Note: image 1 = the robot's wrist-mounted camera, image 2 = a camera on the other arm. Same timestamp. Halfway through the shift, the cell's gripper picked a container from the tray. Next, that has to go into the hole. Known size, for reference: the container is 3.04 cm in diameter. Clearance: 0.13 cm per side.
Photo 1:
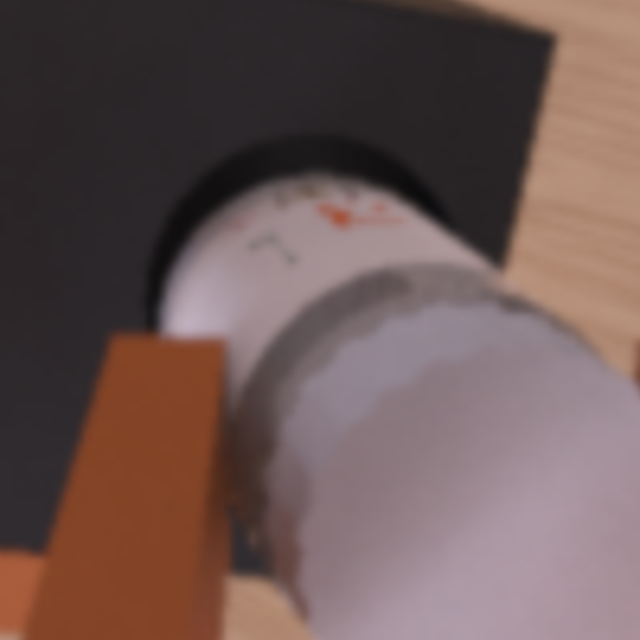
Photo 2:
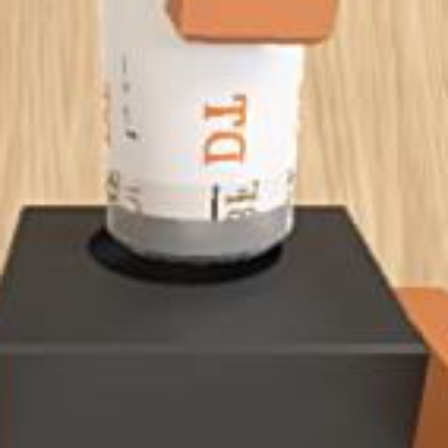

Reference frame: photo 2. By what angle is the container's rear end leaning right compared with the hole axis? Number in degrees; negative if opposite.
-1
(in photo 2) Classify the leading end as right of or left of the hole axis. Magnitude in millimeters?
Right, 2.3 mm
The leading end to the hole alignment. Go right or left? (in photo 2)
Left
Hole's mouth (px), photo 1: (307, 296)
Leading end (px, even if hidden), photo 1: (309, 323)
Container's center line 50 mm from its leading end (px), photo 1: (445, 481)
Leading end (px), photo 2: (198, 232)
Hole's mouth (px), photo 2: (184, 245)
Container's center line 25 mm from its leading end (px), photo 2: (200, 80)
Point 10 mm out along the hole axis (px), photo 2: (186, 188)
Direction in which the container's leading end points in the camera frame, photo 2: [0.03, 0.88, 0.47]
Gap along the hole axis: 2.2 mm
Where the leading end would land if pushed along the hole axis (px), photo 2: (198, 244)
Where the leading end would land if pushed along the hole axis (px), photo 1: (305, 318)
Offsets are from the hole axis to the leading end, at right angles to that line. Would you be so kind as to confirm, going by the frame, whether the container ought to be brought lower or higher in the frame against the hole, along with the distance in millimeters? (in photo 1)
Higher, 2.3 mm
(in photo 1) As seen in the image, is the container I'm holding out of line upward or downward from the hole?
downward
